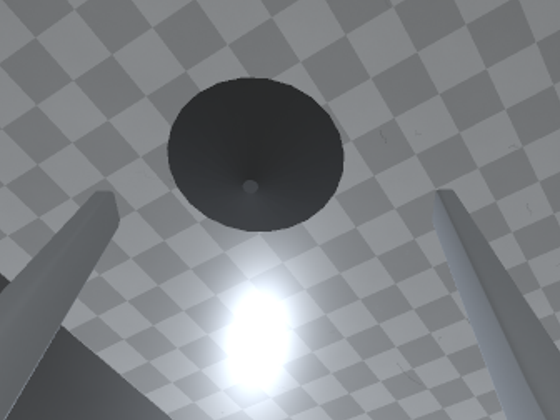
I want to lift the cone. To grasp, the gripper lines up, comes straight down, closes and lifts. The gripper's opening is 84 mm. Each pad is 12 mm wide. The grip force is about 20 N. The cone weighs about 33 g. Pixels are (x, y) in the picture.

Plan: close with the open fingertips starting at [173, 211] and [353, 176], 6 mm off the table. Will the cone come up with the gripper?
No.
